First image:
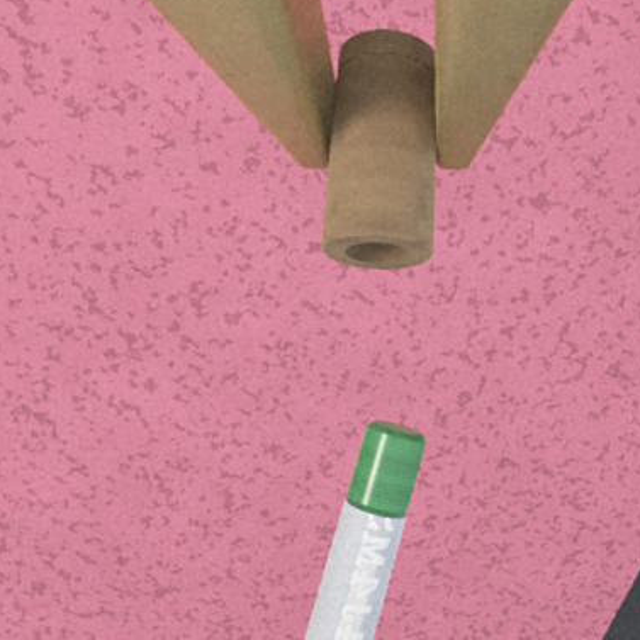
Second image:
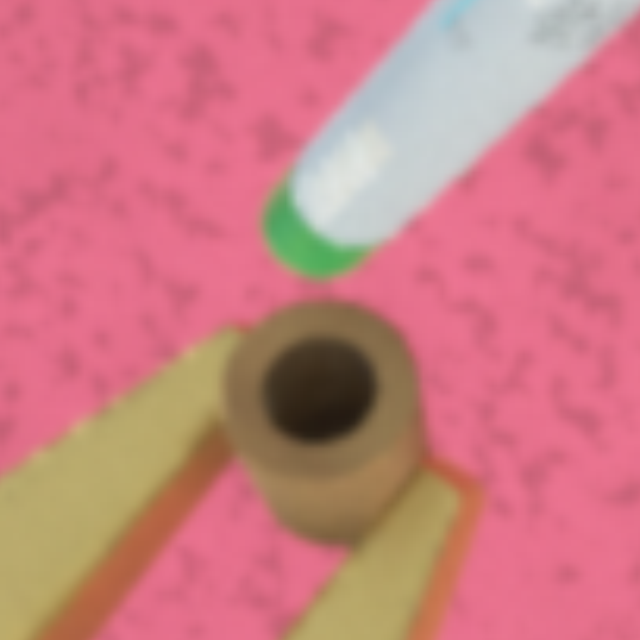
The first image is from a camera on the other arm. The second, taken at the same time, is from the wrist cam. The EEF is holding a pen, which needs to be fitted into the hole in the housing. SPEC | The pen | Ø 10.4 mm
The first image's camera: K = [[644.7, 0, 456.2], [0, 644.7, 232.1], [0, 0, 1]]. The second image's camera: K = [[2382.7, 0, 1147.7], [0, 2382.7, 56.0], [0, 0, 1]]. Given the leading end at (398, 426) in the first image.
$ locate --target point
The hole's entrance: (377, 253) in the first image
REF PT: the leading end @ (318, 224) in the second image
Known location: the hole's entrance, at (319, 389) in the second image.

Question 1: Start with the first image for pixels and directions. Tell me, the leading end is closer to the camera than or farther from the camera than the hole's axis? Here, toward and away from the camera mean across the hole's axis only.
Farther
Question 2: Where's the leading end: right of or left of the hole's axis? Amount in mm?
Right, 4.9 mm
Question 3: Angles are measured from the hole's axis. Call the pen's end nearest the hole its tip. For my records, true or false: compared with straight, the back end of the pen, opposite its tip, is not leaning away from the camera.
False
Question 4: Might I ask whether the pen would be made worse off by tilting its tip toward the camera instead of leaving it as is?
Yes
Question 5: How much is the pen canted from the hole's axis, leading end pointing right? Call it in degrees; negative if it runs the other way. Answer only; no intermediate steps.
+13.6
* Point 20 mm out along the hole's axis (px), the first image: (370, 372)
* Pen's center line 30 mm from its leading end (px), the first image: (345, 615)
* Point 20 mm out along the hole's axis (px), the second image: (303, 341)
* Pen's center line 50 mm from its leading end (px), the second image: (485, 53)
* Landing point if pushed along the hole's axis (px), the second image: (339, 303)
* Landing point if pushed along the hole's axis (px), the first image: (405, 267)
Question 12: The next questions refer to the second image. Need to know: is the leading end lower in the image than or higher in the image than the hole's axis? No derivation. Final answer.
Higher
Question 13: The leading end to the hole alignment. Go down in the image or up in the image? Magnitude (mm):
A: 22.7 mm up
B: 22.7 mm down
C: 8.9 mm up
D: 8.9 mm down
D
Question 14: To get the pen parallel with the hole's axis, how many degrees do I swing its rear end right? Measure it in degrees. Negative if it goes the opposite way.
-17.7
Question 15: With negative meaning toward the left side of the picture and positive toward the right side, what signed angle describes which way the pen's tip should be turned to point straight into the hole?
+17.7°
